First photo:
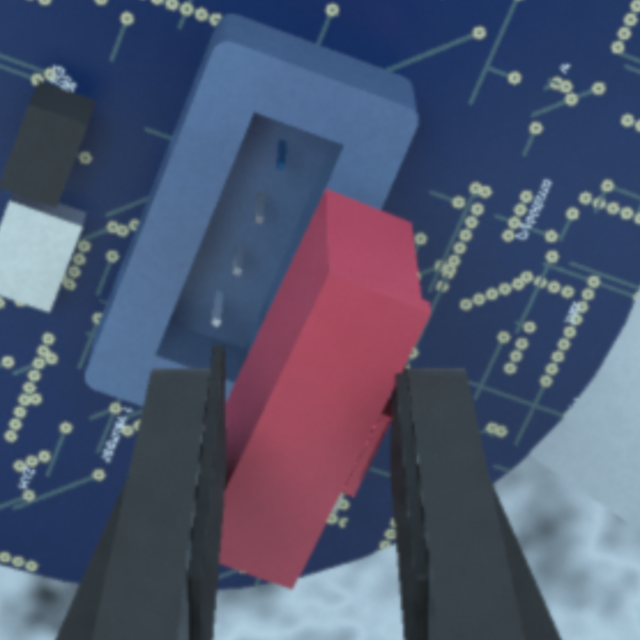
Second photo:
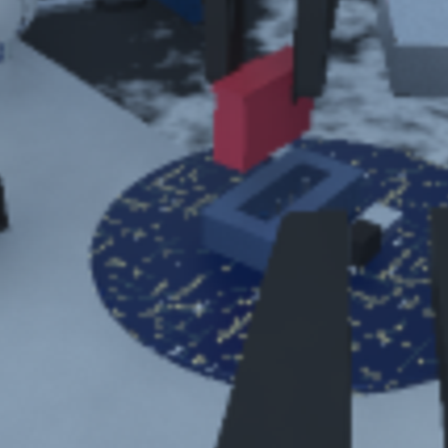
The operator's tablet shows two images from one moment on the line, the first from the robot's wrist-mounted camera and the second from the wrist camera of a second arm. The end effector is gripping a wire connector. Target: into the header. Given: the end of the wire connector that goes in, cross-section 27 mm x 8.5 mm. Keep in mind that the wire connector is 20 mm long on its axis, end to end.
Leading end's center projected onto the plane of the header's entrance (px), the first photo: x=310, y=283
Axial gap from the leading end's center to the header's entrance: 0.009 m
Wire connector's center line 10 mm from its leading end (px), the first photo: x=310, y=379

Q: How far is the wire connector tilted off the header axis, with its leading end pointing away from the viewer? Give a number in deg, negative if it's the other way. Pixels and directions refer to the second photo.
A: 0

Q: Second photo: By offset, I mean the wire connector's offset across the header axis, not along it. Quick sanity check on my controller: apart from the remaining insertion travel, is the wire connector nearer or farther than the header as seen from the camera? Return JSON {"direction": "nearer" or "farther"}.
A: {"direction": "farther"}
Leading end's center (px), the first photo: x=310, y=327
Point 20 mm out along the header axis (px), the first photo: x=240, y=348
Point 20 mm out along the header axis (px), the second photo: x=288, y=114
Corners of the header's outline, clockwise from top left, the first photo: x=253, y=112, x=344, y=145, x=241, y=385, x=154, y=355

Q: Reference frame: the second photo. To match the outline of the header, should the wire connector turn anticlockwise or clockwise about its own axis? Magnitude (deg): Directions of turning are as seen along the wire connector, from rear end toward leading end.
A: 2° anticlockwise

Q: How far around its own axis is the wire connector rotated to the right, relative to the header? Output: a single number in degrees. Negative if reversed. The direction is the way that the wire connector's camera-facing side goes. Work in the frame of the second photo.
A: -2
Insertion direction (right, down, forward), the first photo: [0.00, -0.30, 0.95]

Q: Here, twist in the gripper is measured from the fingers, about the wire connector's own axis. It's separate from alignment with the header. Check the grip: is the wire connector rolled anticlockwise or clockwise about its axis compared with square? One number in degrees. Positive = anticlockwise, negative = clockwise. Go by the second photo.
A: -23
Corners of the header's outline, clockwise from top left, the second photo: x=234, y=209, x=301, y=161, x=333, y=173, x=267, y=222
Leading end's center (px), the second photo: x=264, y=145
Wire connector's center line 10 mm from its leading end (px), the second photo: x=265, y=107
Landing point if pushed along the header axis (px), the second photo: x=263, y=180
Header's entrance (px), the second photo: x=285, y=190
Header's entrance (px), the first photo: x=247, y=252

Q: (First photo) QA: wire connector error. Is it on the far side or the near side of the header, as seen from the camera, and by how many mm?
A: Far side, 3 mm

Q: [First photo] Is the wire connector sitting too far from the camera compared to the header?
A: Yes
